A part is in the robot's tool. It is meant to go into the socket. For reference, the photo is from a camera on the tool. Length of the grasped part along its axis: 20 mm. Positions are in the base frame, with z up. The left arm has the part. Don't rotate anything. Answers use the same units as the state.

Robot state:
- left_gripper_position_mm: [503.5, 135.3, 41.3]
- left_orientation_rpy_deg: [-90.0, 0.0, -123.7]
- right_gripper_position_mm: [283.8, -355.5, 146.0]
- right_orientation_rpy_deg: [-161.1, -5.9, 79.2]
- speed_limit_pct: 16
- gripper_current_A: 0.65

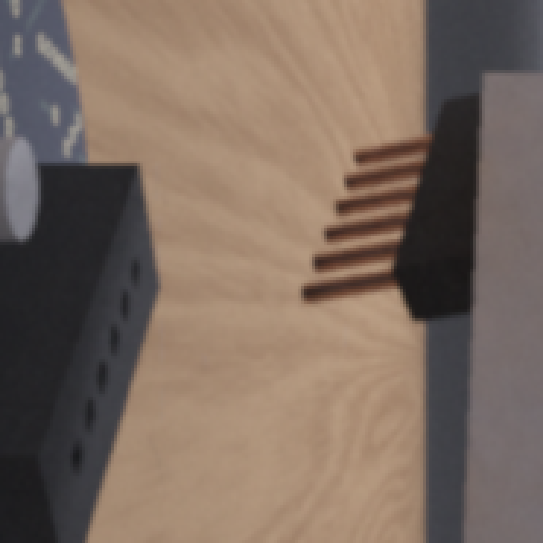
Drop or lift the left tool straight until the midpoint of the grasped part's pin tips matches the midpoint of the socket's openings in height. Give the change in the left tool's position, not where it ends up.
[0.0, 0.0, -12.6]
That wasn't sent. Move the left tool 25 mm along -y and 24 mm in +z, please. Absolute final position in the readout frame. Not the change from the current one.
[503.5, 110.3, 65.3]
